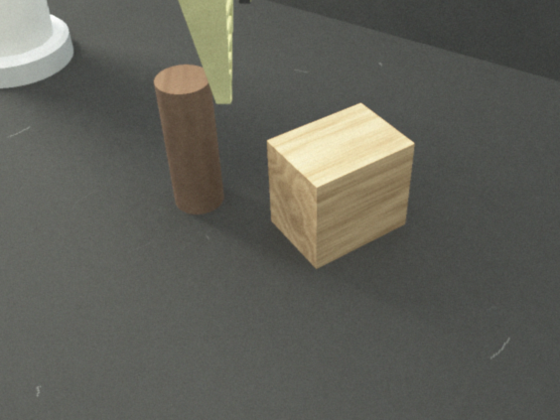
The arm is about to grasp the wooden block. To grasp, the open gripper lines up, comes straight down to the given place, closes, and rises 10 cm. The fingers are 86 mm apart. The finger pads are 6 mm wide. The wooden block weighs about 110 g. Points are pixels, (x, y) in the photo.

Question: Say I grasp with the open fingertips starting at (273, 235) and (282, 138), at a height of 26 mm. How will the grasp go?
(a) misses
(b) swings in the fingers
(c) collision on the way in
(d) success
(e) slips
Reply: e
